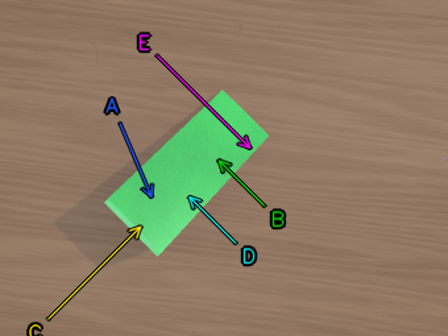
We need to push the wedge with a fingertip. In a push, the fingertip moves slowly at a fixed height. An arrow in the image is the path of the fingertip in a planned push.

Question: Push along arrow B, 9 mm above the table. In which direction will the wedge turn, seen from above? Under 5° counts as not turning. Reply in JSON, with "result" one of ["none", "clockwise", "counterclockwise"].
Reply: {"result": "counterclockwise"}
